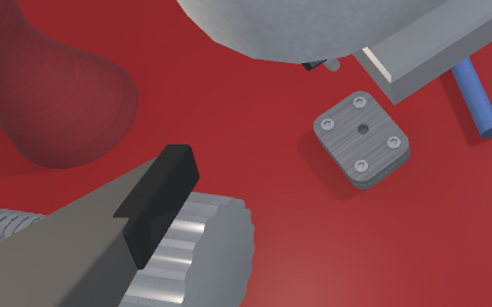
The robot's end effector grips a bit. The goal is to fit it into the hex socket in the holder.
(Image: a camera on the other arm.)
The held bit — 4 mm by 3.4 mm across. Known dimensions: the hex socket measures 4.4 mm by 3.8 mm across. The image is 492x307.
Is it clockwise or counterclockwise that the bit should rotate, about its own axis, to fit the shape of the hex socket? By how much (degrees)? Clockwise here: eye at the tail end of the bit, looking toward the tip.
Unclear from this view: probably between 14° clockwise and 16° counterclockwise. A closer look or another angle would help.
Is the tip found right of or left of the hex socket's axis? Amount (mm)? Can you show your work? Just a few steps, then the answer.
Tip at (334, 65), hex socket at (362, 128)
Gap along the axis ≈ 46.7 mm
Pushed straight in, it lands at (356, 132)
Its miss has a component of 6.9 px left
Scale that way ≈ 2.68 px/mm
Offset = 6.9 / 2.68 = 2.6 mm
Answer: 2.6 mm left
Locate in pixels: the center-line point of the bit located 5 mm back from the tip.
(328, 60)
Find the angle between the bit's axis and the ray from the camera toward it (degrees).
26
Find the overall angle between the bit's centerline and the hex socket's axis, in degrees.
15
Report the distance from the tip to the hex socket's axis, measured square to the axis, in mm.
2.7
